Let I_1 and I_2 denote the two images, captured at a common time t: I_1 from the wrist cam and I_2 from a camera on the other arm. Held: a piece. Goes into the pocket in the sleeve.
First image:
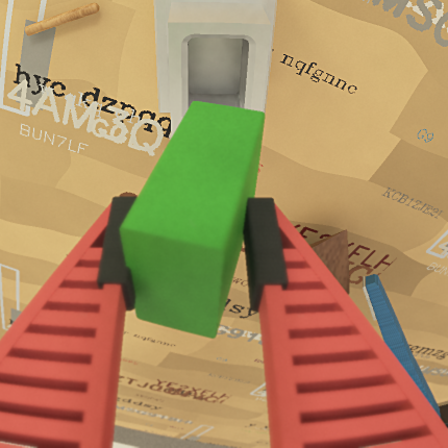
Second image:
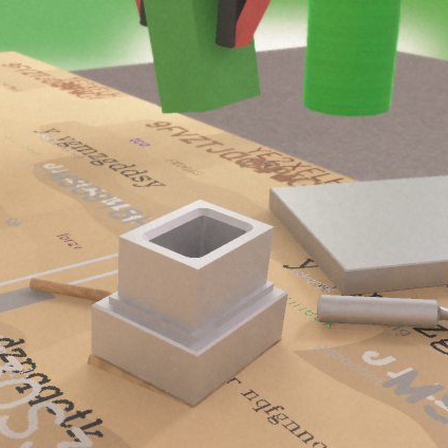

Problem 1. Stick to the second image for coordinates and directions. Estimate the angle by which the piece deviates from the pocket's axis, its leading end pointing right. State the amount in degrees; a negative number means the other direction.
13
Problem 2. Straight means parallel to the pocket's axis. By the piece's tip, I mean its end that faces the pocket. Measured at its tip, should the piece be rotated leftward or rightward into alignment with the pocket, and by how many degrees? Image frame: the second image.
Leftward, 13°
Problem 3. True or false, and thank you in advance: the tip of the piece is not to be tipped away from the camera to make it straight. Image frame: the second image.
False
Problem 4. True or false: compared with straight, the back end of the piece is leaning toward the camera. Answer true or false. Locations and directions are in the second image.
false
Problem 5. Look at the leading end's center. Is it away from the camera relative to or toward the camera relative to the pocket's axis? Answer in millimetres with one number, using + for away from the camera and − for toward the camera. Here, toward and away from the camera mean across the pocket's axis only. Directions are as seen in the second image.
1.6
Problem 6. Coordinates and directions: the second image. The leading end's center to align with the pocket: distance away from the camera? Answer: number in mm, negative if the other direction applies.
-1.6
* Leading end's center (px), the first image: (225, 156)
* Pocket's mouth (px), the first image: (217, 83)
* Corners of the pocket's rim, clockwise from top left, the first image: (187, 40), (250, 41), (243, 123), (187, 123)
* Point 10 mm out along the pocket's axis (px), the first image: (219, 99)
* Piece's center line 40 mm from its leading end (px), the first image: (173, 289)
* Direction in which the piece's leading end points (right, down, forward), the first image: [0.28, -0.66, 0.70]
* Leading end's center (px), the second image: (212, 103)
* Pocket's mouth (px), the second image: (199, 231)
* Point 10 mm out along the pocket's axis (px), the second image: (201, 202)
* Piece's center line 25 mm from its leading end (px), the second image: (199, 13)
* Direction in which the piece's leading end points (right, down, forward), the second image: [0.13, 0.91, 0.39]
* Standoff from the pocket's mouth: 40.9 mm
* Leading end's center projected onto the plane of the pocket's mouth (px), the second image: (202, 229)
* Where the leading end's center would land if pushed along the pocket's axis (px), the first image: (217, 78)
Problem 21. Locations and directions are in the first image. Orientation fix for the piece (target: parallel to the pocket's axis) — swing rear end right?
Yes
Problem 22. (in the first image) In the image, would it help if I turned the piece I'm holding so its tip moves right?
No
